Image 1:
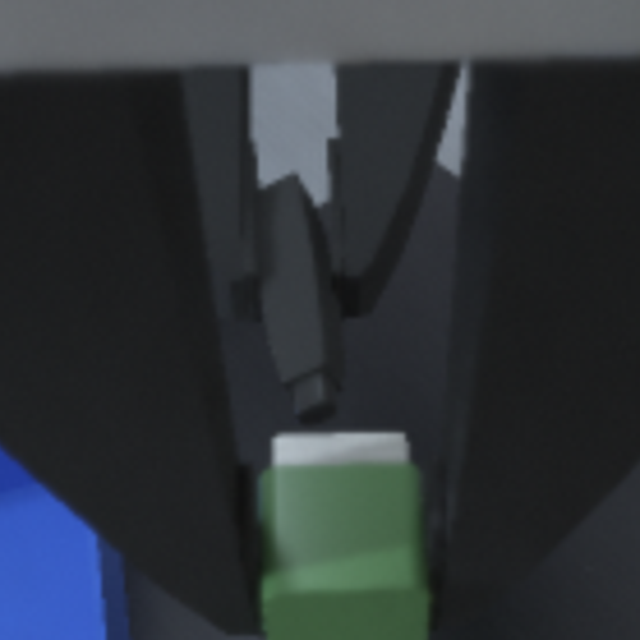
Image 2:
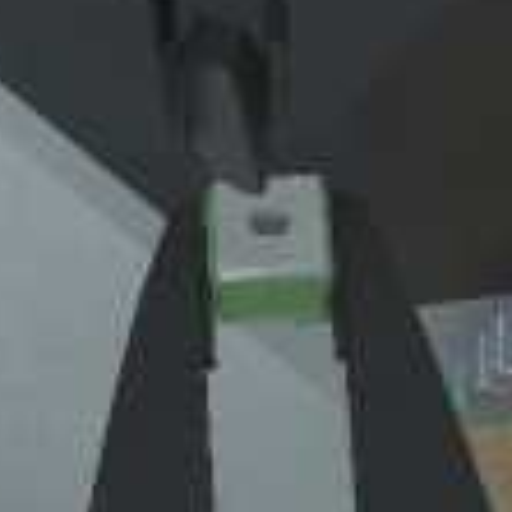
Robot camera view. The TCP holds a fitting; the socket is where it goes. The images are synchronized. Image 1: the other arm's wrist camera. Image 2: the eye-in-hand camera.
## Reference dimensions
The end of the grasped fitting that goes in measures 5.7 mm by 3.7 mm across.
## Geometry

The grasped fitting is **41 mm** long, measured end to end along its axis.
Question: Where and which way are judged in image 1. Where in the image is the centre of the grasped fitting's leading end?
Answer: (317, 414)
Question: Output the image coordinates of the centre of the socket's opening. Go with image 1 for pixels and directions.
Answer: (340, 471)
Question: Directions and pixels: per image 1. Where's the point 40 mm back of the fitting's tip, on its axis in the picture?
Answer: (286, 201)
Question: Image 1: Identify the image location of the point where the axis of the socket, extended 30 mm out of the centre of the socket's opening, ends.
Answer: (333, 297)
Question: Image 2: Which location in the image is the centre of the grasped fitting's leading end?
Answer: (249, 182)
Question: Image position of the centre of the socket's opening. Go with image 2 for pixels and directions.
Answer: (269, 221)
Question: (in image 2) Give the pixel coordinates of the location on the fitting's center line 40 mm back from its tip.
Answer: (214, 46)
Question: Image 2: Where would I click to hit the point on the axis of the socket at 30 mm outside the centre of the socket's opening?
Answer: (270, 136)
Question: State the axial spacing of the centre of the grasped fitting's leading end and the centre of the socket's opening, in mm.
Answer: 11.1 mm
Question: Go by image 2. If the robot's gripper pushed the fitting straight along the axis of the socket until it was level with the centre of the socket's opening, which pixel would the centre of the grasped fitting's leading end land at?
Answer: (250, 212)
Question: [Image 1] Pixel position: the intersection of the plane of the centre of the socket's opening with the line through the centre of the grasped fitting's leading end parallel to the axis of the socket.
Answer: (319, 481)
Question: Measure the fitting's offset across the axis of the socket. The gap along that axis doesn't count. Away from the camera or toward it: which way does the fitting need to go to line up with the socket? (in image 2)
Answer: toward
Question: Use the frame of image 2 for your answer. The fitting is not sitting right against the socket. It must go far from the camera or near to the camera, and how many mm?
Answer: Near to the camera, by 1.6 mm.
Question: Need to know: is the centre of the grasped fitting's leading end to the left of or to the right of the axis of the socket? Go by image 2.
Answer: left
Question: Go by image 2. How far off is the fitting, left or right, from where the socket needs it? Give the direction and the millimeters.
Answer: 2.9 mm left
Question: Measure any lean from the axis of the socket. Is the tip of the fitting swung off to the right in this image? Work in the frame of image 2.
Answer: Yes.
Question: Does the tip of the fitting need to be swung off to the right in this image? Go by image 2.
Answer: No.
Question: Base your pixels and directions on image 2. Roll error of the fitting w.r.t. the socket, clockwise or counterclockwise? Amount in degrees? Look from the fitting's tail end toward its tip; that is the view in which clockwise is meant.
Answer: Can't tell exactly from this view: probably between 45° clockwise and 14° clockwise. I'd look again from closer, or from another side.
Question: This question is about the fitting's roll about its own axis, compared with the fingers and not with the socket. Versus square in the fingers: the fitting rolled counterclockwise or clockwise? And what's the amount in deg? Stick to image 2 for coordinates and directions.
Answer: Hard to tell from this view: probably between 53° clockwise and 22° clockwise. I'd look again from closer, or from another side.
